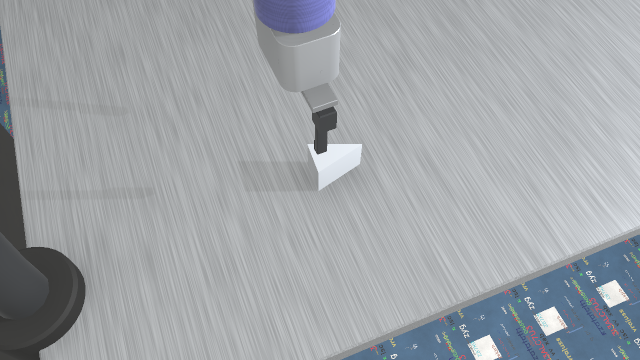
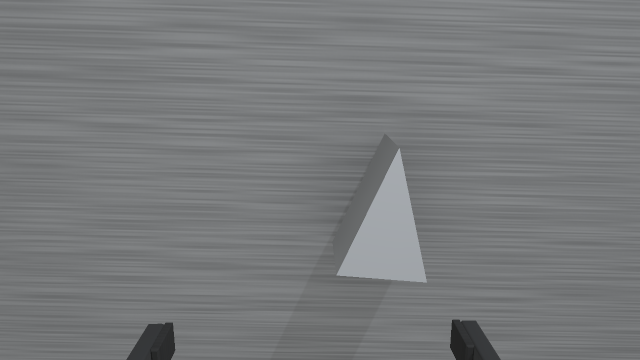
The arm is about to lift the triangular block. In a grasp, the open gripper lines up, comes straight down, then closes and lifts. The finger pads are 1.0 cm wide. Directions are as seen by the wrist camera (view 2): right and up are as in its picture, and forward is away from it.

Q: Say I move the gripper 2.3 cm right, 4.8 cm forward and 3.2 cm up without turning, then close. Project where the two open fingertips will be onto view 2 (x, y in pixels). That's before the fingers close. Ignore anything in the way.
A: (270, 214) and (475, 213)

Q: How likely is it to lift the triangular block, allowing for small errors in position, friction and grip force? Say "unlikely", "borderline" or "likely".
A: likely
